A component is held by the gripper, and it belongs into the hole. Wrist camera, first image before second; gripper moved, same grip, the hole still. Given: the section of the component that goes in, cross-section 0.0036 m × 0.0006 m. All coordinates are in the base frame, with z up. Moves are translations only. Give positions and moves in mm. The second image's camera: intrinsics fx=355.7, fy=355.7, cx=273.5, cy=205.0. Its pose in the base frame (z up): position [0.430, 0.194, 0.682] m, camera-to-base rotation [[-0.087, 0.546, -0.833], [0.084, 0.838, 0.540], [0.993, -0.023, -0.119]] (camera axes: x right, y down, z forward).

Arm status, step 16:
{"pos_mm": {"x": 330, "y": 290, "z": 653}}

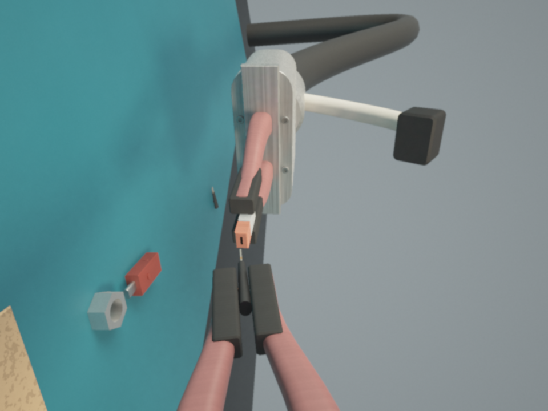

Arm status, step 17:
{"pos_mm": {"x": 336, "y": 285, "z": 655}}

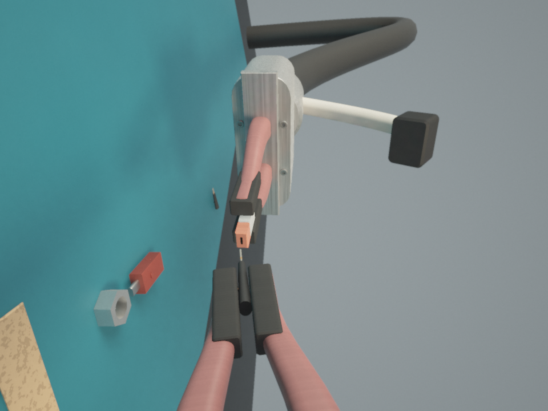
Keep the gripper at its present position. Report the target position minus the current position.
{"x": 0, "y": 0, "z": 0}
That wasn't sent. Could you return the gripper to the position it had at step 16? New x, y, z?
{"x": 330, "y": 290, "z": 653}
